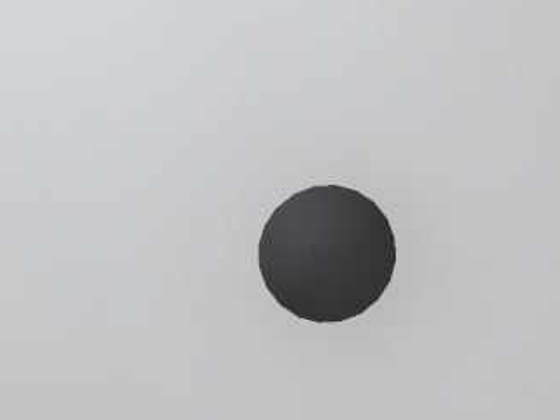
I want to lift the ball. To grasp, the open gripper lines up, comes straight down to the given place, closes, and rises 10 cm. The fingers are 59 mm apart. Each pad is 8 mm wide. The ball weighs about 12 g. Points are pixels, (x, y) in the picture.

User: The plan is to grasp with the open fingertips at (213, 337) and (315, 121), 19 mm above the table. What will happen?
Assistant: It slips out as the fingers close.
